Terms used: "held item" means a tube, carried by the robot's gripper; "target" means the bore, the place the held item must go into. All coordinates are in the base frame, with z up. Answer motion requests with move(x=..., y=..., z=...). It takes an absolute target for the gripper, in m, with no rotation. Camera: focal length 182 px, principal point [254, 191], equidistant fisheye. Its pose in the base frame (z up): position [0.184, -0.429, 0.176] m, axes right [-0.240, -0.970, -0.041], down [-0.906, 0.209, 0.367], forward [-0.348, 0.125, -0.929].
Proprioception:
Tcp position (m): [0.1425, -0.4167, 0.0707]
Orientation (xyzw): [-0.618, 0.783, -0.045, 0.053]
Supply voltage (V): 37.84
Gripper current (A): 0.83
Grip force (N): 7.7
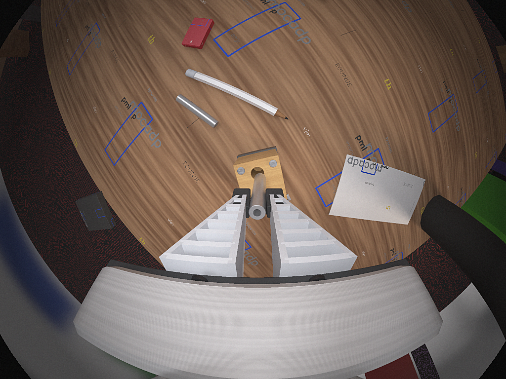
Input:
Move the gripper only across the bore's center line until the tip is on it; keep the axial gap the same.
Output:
move(x=0.1455, y=-0.4151, z=0.0707)

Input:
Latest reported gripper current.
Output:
0.83 A
